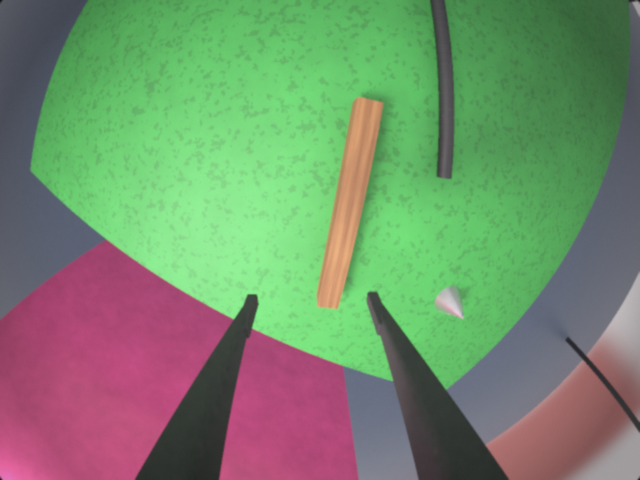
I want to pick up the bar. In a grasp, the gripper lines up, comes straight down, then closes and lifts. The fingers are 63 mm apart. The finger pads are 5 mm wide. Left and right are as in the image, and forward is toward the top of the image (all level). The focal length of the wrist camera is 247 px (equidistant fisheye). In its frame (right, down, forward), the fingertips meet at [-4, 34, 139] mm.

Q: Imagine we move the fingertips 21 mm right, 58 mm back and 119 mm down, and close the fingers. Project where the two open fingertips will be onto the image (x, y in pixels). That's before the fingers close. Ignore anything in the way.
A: [302, 279] and [359, 277]

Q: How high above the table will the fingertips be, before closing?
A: 10 mm

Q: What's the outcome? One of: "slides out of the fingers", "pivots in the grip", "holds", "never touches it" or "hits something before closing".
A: holds

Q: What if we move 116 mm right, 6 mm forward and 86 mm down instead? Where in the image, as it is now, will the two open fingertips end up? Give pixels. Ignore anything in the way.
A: [403, 234] and [459, 233]

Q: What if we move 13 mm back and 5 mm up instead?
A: [259, 322] and [366, 319]

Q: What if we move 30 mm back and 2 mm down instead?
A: [265, 333] and [361, 331]

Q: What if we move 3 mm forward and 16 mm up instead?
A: [252, 312] and [372, 309]
